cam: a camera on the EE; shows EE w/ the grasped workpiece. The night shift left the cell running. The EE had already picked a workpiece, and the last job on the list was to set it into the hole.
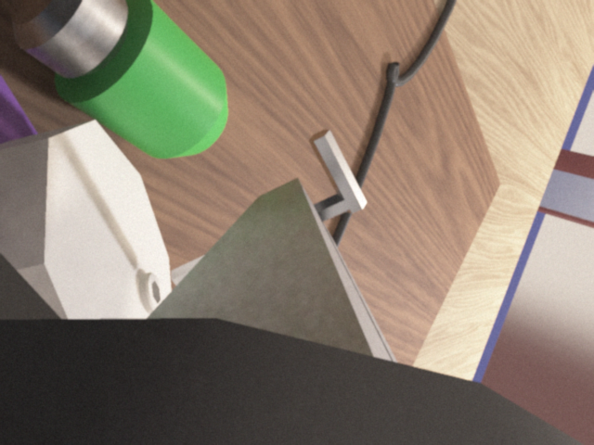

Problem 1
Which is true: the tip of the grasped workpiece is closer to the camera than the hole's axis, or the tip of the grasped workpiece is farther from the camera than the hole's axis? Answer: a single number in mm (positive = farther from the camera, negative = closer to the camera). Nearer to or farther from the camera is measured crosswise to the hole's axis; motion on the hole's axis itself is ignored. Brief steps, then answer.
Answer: Leading end at (176, 278), hole at (156, 292)
Gap along the axis ≈ 3.9 mm
Pushed straight in, it lands at (157, 283)
Its miss has a component of 2.8 px farther from the camera
Scale that way ≈ 1.68 px/mm
Offset = 2.8 / 1.68 = 1.7 mm
Answer: 1.7
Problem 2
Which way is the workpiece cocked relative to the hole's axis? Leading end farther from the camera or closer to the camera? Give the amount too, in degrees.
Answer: Farther, 11 degrees
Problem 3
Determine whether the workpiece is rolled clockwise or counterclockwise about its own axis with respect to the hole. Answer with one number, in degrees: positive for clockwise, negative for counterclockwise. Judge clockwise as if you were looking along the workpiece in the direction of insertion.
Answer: 15
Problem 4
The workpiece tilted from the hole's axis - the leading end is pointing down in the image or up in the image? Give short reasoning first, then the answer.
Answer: Leading end at (176, 278)
30 mm back along its center line: (308, 217)
If it were straight, that would be at (321, 245)
The difference has a component of 28.9 px up in the image
At about 5.15 px/mm, that's 28.9 / 5.15 = 5.6 mm
Its rear end leans asin(5.6 / 30) = 11° that way, so its leading end points down in the image
Answer: Down
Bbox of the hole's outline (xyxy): [151, 280, 160, 303]
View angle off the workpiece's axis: 63 degrees
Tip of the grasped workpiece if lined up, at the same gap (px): (175, 287)
